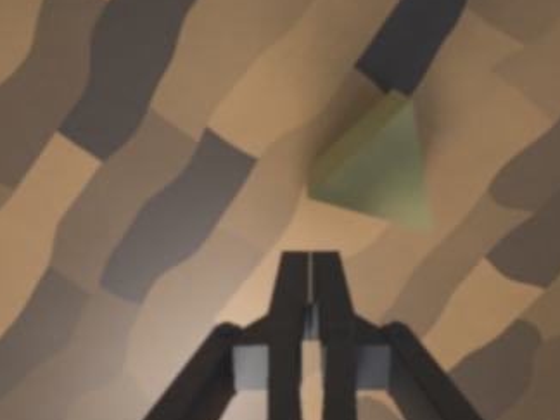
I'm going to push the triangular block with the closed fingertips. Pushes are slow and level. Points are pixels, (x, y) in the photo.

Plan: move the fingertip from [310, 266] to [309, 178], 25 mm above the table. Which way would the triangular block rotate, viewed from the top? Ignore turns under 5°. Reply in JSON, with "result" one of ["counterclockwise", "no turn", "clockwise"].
{"result": "clockwise"}

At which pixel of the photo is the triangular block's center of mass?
[376, 165]

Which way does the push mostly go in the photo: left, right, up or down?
up
